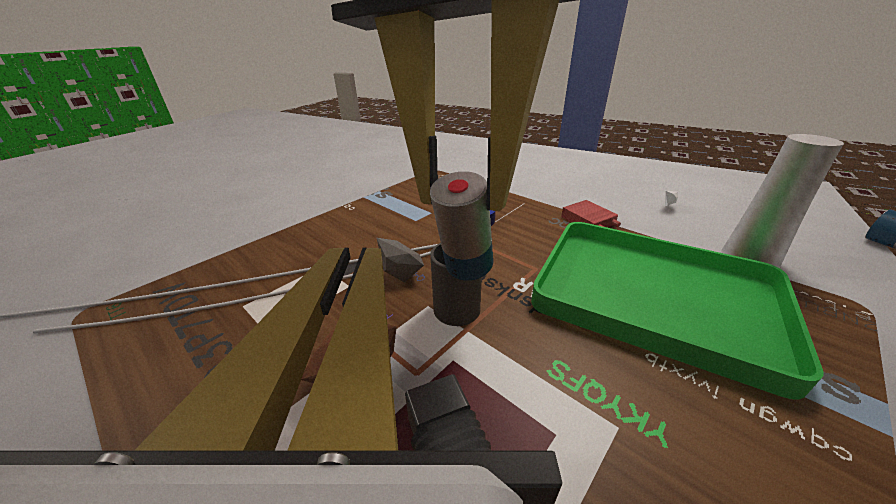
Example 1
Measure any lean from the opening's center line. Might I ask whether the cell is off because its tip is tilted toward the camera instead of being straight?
No

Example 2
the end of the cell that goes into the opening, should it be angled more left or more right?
left

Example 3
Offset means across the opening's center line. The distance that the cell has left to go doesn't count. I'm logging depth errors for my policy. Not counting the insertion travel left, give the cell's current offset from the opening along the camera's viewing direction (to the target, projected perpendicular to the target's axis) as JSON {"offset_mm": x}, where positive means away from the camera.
{"offset_mm": -13.6}

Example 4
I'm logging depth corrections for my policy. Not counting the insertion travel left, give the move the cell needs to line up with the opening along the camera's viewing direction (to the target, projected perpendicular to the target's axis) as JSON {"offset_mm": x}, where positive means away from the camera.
{"offset_mm": 13.6}

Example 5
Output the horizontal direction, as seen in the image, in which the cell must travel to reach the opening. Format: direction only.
left

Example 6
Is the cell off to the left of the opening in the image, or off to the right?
It's off to the right.
